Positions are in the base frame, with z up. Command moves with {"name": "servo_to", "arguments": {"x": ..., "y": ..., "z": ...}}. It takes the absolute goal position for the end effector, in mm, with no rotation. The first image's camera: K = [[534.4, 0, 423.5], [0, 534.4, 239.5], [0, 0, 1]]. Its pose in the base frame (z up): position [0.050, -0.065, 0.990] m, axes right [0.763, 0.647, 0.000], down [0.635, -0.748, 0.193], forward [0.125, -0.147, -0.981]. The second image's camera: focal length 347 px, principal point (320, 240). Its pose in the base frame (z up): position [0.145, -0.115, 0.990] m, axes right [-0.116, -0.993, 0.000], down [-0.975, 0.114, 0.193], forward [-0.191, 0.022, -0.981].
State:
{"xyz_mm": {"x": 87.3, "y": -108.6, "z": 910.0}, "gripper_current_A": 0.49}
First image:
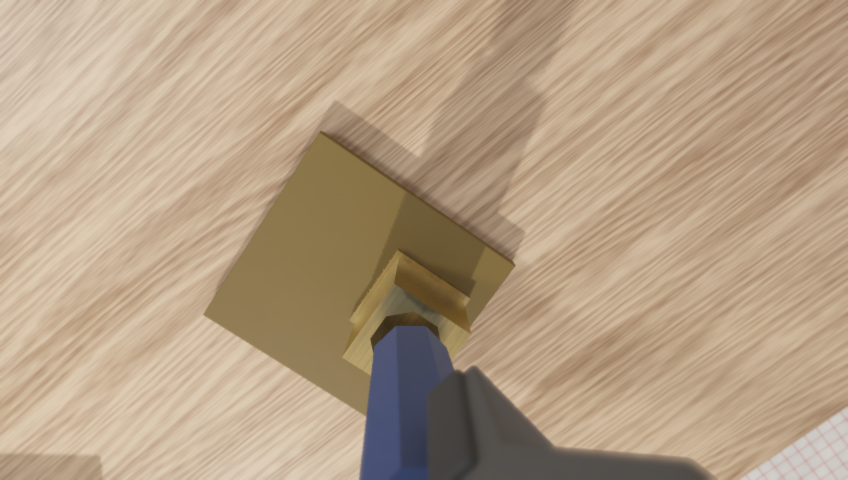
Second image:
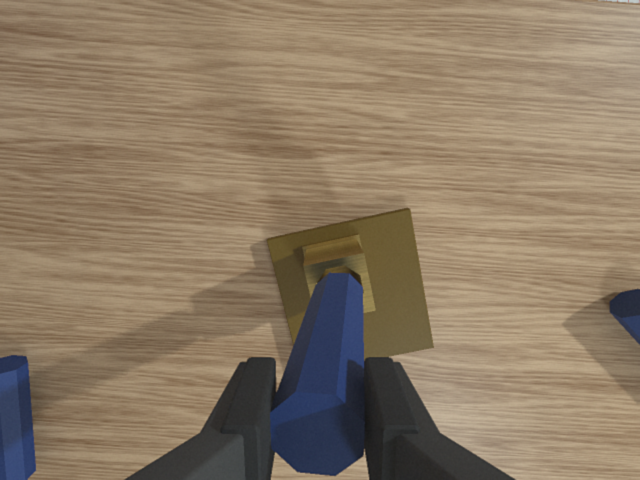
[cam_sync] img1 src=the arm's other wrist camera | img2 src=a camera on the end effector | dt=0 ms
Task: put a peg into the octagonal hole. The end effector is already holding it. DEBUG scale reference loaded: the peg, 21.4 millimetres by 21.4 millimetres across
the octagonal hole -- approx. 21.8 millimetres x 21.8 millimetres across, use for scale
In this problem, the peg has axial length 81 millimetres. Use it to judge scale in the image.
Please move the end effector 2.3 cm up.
{"name": "servo_to", "arguments": {"x": 87.3, "y": -108.6, "z": 933.0}}
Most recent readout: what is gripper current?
0.49 A
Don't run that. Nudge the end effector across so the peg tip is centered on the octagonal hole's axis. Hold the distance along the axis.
{"name": "servo_to", "arguments": {"x": 86.3, "y": -109.7, "z": 910.0}}
